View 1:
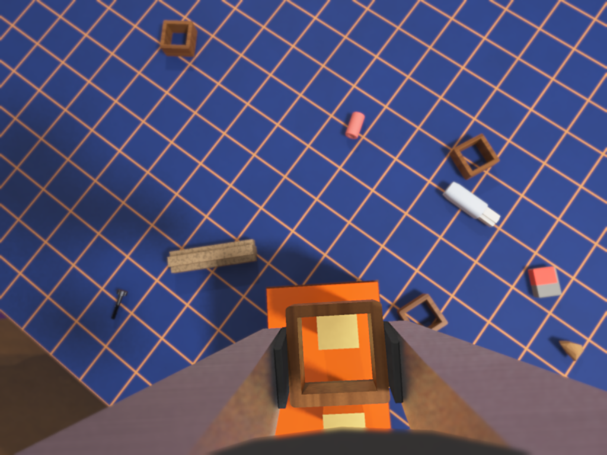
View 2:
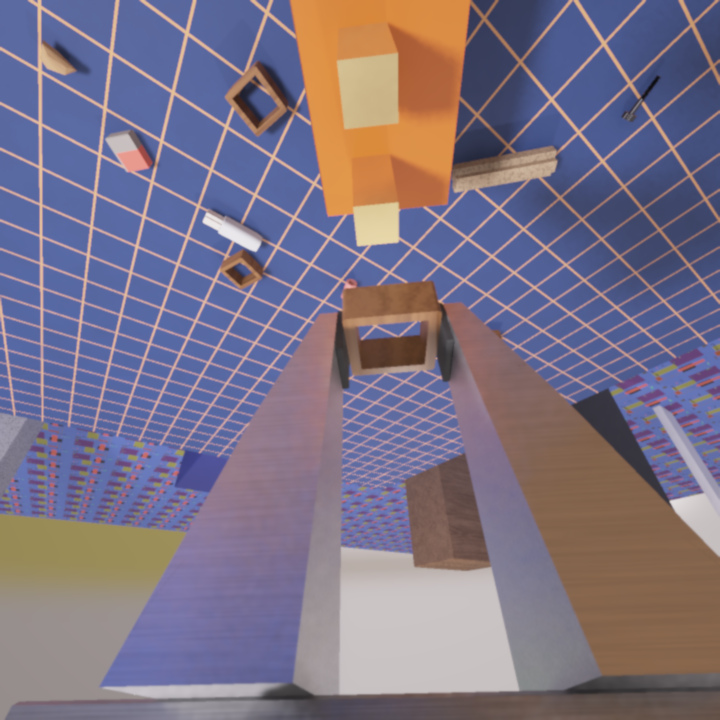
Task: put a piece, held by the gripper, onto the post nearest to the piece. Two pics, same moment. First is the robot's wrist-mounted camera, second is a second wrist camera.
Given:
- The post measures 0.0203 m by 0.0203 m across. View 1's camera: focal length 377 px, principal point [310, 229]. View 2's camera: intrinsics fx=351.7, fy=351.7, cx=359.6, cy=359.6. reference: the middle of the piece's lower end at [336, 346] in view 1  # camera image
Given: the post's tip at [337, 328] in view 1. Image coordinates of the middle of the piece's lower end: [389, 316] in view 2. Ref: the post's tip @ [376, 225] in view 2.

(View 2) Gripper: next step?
It's lined up and straight, so slide it straight on.

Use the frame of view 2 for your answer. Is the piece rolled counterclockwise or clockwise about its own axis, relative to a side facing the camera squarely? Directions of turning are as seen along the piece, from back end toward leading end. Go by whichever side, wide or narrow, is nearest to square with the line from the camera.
Clockwise
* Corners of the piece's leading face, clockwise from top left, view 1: [290, 304], [376, 298], [384, 389], [295, 394]
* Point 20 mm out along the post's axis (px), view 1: [337, 333]
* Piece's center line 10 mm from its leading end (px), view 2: [391, 336]
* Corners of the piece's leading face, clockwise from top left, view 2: [341, 287], [434, 279], [428, 340], [351, 346]
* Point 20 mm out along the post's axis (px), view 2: [379, 251]
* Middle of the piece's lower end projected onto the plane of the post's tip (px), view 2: [379, 226]
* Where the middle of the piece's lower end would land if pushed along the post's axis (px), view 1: [335, 326]
